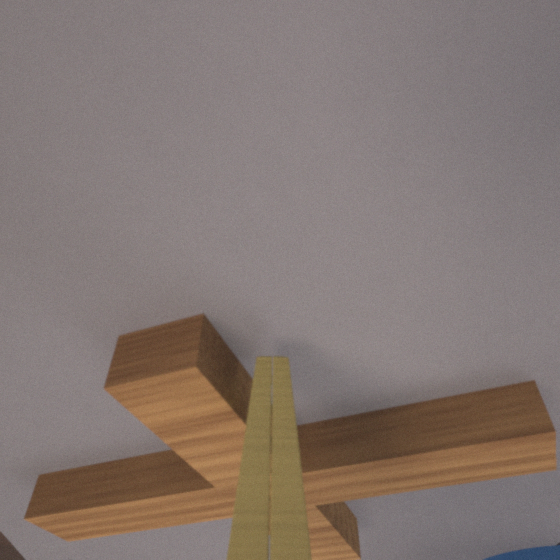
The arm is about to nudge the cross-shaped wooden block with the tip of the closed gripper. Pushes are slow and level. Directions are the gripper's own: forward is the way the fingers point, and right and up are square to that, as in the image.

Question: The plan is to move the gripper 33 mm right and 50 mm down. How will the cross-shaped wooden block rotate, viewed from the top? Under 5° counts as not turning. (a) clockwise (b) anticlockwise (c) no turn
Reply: a
